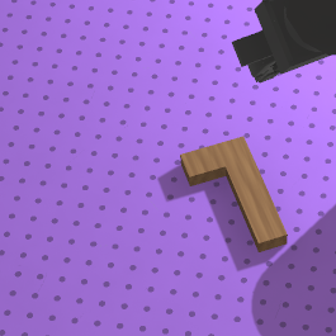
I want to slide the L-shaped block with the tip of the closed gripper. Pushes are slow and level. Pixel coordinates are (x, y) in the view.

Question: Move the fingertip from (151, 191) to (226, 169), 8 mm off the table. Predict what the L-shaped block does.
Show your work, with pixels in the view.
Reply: In the view, it goes mostly right.
The center of mass is at (239, 186).
The push's line passes above the center of mass.
Pushing right, above the center of mass, turns it clockwise.
Answer: It slides, and turns clockwise by about 25° (seen from above).
